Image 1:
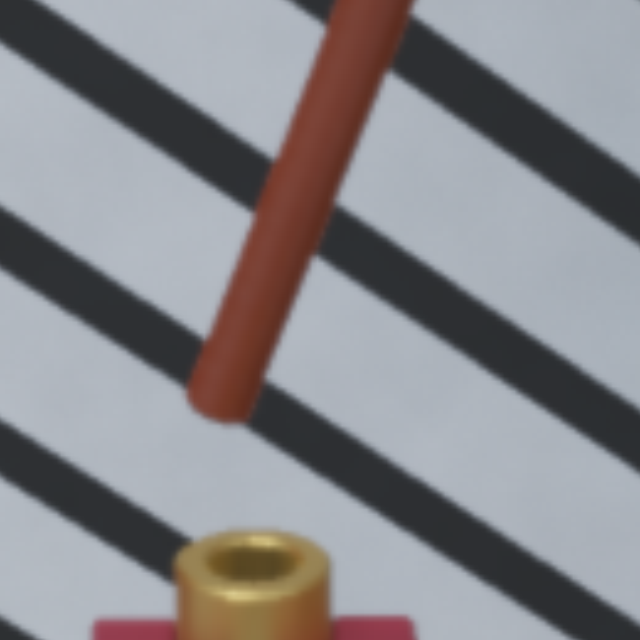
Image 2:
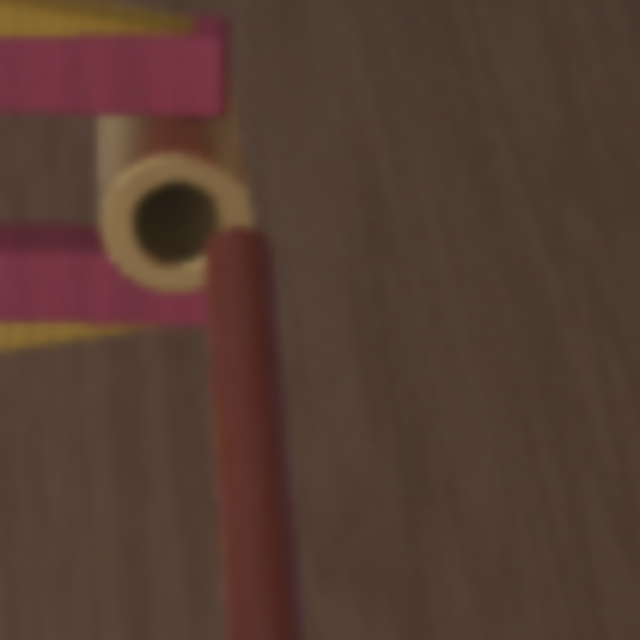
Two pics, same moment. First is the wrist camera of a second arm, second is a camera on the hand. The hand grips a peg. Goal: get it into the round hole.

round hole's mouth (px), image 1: (253, 559)
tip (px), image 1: (214, 412)
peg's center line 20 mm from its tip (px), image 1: (293, 212)
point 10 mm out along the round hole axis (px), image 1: (253, 457)
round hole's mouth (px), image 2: (177, 225)
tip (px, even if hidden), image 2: (237, 246)
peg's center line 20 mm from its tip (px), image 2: (250, 415)
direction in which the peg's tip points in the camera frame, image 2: [-0.07, -0.75, 0.66]
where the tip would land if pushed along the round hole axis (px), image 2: (229, 190)
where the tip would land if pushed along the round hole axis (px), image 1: (216, 536)
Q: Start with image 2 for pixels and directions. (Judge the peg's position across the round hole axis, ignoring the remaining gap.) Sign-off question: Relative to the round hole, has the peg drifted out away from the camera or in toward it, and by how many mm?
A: In toward the camera, 2.9 mm
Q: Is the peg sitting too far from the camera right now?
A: No
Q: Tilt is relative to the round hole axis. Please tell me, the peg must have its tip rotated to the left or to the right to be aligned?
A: To the left.
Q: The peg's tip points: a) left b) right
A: b
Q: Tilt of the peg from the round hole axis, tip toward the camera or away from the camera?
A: toward
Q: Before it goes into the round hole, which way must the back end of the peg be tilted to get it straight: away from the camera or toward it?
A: The back end must be tilted 20° toward the camera.
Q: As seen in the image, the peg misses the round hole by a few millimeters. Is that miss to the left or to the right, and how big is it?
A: To the right, 5.2 mm
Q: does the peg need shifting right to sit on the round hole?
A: no
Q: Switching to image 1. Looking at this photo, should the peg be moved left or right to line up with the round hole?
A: It should be moved right.
